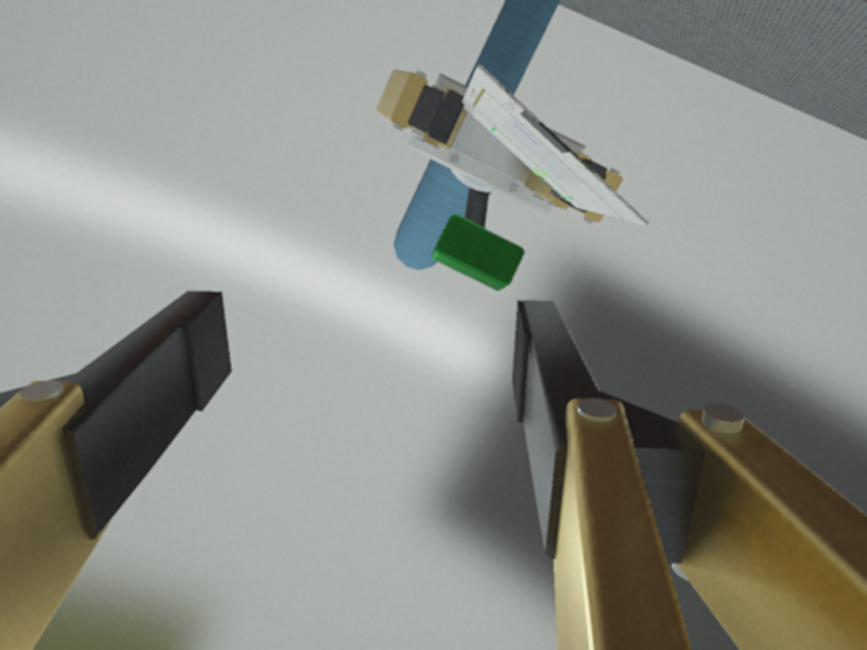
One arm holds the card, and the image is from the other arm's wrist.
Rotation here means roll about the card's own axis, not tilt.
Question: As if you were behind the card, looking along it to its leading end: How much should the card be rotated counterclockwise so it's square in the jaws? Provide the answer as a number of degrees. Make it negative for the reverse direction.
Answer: -16
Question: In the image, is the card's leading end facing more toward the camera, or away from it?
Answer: Toward
